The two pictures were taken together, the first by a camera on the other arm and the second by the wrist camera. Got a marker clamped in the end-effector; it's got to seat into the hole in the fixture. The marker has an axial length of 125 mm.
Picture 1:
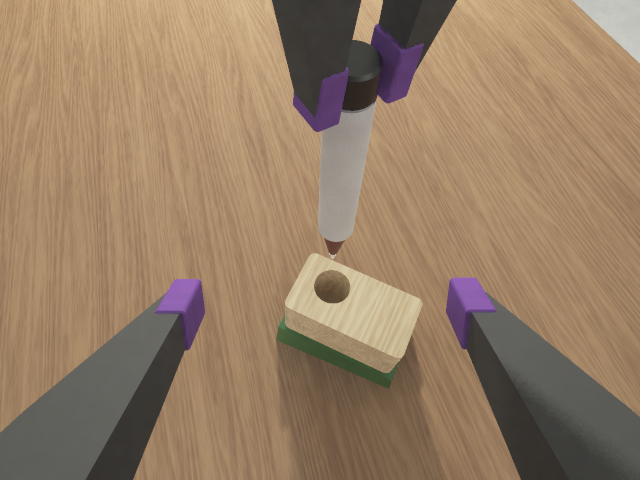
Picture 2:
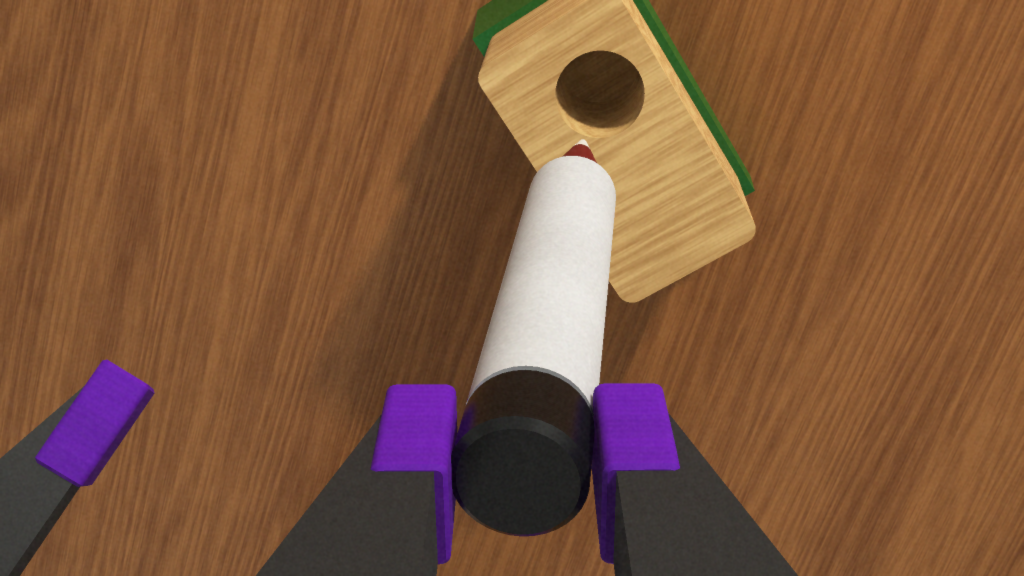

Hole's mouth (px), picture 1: [332, 286]
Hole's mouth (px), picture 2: [599, 94]
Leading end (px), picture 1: [332, 257]
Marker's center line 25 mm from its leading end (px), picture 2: [575, 182]
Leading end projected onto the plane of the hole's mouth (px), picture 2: [583, 92]

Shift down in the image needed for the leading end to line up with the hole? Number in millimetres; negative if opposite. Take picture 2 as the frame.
0
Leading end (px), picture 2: [582, 143]
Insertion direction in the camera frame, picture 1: [-0.07, 0.49, 0.87]
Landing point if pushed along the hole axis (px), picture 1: [326, 289]
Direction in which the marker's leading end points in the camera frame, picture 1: [-0.02, 0.46, 0.89]

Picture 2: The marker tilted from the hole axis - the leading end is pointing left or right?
Right

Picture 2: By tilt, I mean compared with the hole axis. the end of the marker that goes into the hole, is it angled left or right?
right
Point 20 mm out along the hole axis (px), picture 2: [600, 118]
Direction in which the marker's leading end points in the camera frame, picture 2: [0.11, -0.41, 0.90]
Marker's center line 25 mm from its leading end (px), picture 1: [334, 234]
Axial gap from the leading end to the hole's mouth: 40 mm

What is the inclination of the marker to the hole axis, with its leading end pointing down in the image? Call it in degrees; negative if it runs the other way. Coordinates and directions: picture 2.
-0.2

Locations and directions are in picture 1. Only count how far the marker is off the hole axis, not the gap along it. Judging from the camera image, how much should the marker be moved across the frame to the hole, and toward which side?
3 mm toward the right

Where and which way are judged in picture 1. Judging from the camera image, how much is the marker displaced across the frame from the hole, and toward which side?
3 mm toward the left
